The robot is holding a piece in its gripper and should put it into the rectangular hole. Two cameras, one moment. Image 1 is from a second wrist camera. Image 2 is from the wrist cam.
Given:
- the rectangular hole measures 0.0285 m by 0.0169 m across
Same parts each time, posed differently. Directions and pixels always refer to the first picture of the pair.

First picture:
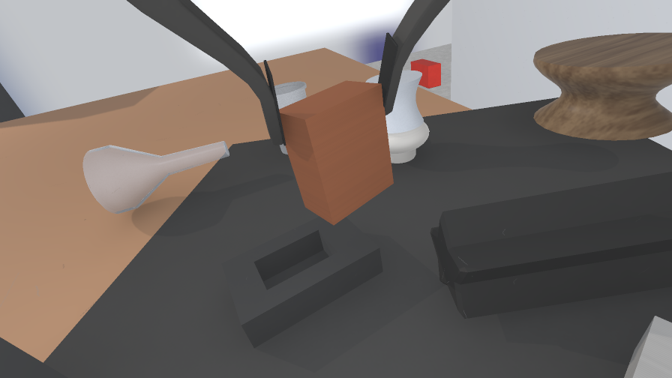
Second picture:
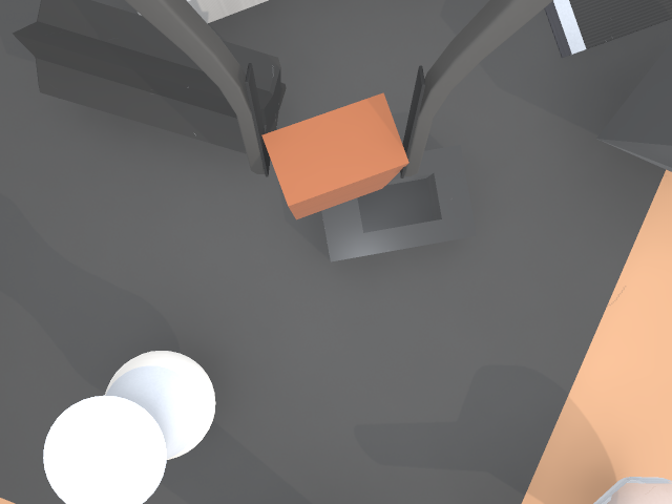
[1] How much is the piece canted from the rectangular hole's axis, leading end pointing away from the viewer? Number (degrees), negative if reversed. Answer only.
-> 1

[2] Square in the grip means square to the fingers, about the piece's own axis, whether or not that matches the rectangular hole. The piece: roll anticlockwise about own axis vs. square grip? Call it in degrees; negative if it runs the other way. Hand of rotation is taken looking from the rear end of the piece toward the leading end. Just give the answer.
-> 21

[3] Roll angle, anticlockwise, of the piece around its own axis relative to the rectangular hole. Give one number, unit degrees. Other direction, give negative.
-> 10
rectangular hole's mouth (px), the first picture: (295, 257)
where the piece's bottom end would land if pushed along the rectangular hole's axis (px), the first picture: (358, 241)

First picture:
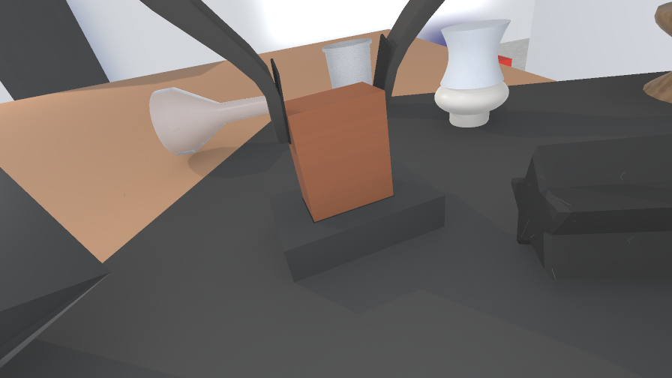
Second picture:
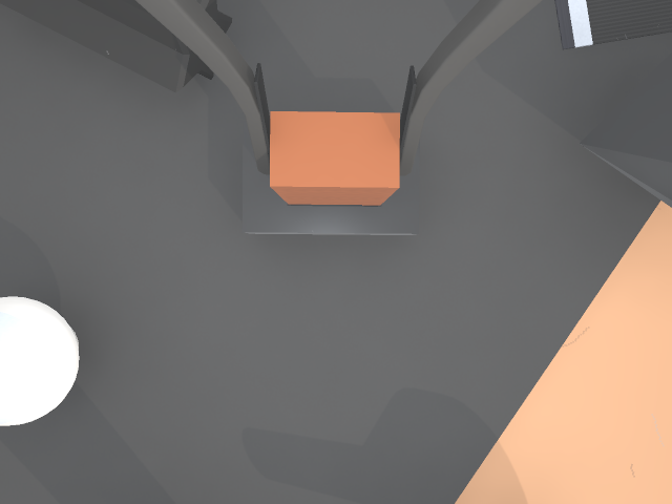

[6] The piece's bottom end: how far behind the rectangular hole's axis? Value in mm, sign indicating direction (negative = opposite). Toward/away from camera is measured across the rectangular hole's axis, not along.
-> 0

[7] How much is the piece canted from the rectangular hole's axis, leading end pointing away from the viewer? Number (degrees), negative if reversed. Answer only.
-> 0

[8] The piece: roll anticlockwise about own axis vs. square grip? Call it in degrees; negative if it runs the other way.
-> 0

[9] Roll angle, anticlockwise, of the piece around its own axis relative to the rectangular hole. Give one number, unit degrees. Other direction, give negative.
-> 0
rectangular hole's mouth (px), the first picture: (346, 197)
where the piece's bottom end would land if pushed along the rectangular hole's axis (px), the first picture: (346, 197)

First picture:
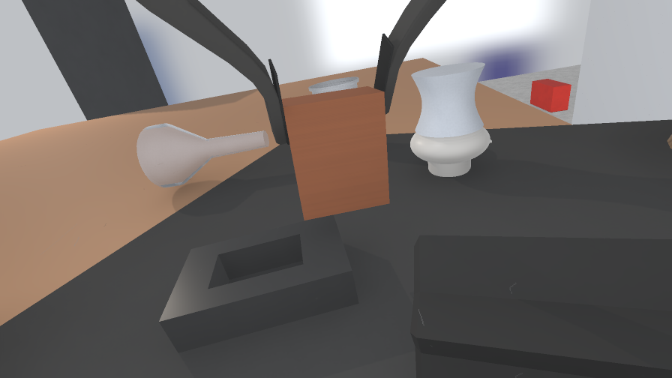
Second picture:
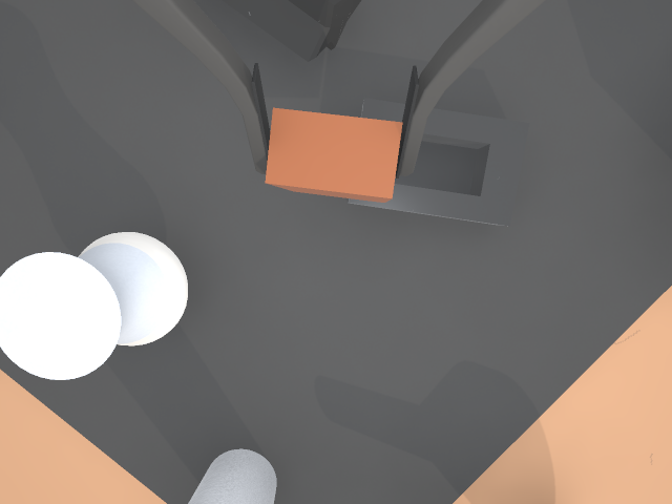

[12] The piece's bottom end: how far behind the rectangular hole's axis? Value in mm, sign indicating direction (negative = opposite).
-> 5

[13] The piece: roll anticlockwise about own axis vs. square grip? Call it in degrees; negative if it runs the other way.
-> -7

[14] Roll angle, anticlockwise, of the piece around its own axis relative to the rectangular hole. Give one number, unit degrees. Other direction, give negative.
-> 1
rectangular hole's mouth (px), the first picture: (257, 259)
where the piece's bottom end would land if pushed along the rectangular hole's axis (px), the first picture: (346, 223)

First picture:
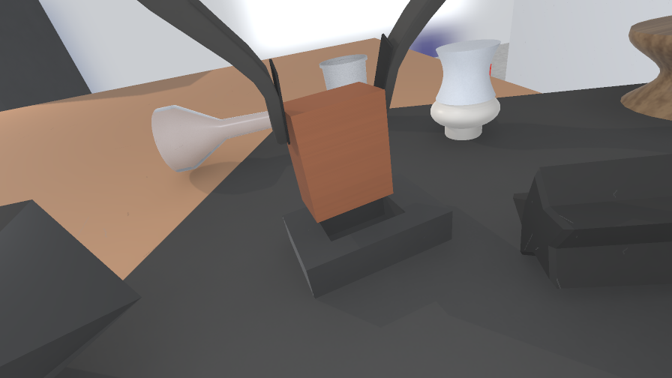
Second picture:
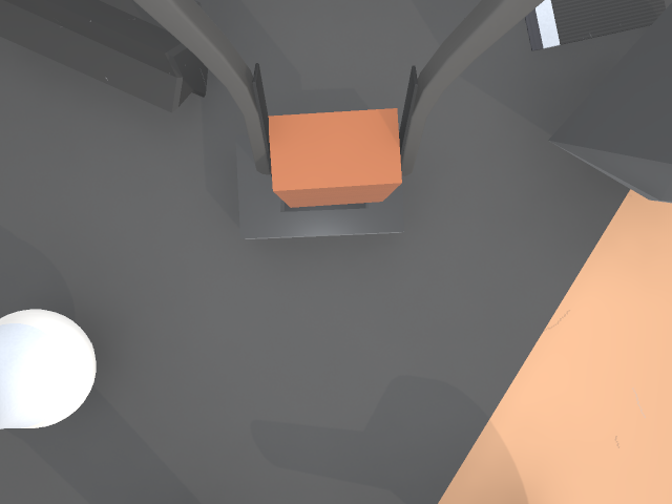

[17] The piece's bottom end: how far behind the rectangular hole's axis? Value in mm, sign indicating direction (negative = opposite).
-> -1

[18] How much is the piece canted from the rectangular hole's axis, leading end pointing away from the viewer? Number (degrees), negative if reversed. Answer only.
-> 0

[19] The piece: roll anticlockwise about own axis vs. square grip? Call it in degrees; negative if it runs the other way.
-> 4

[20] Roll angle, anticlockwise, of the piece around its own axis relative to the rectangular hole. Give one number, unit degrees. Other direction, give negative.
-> 1
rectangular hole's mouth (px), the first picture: (359, 214)
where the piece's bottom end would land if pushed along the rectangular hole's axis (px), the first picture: (350, 217)

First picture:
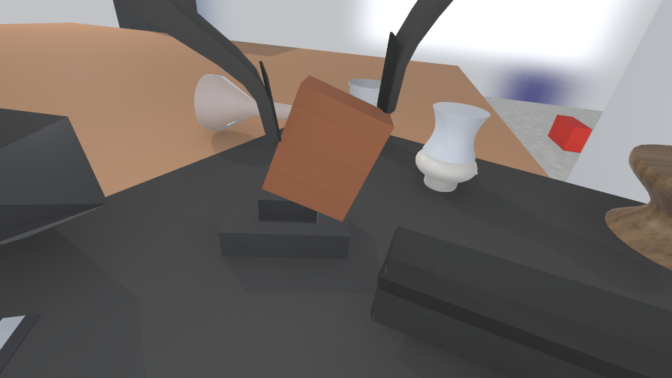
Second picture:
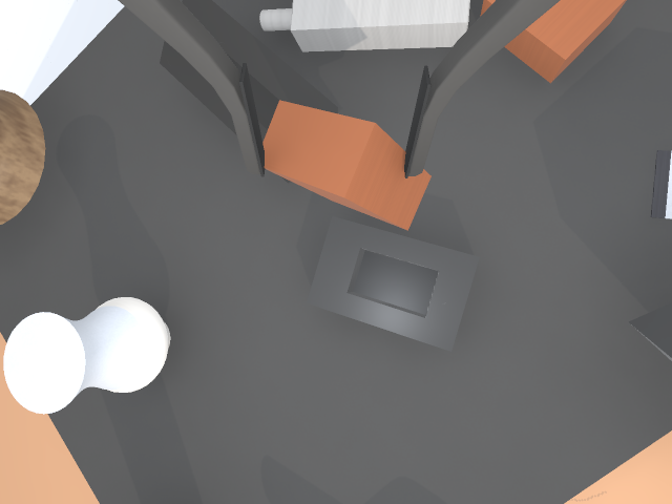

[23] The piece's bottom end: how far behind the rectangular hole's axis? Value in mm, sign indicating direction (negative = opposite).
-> -26

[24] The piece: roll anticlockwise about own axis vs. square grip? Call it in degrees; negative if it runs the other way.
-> -26

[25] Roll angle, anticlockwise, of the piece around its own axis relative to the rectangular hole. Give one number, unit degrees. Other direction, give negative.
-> -7
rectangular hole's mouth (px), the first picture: (286, 211)
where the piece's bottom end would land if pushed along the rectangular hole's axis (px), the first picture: (304, 250)
